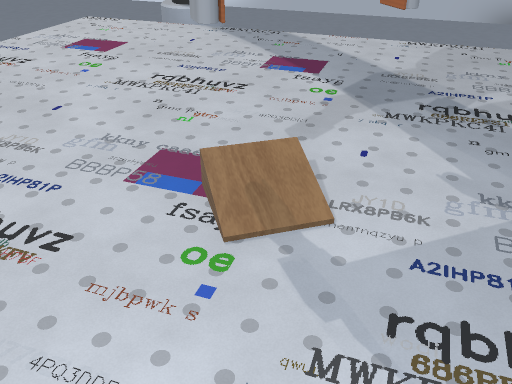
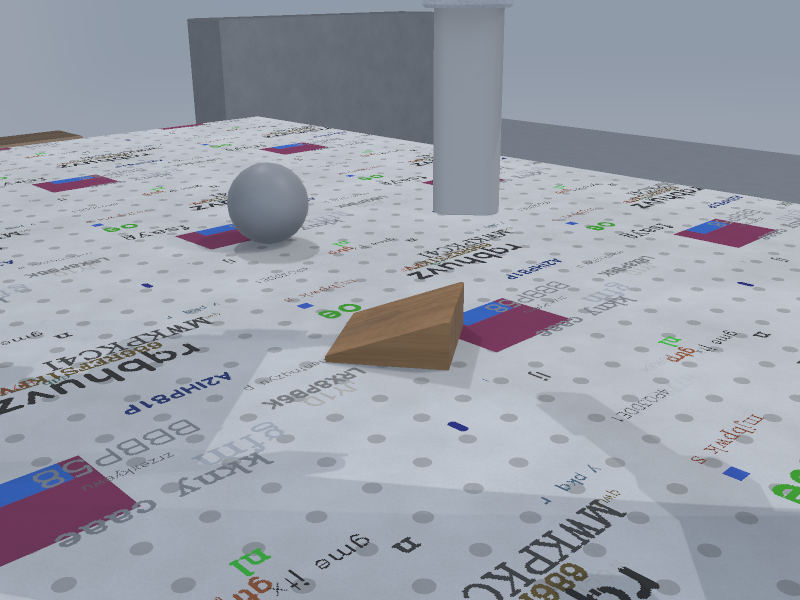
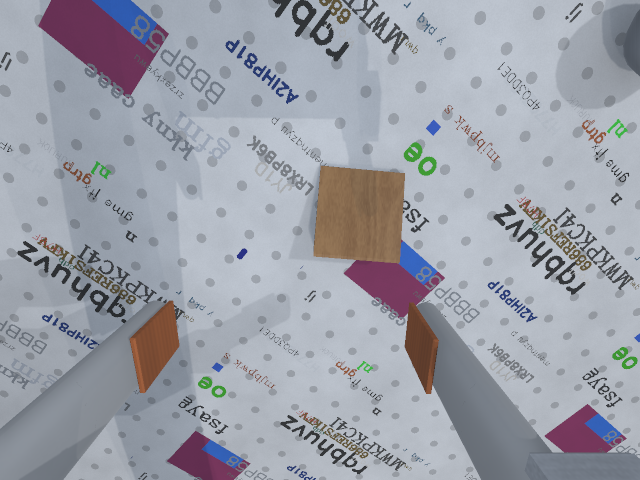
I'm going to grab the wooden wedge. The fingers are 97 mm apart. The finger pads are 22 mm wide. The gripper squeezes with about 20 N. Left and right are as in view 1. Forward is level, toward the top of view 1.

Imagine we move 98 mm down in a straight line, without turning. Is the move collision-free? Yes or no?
No
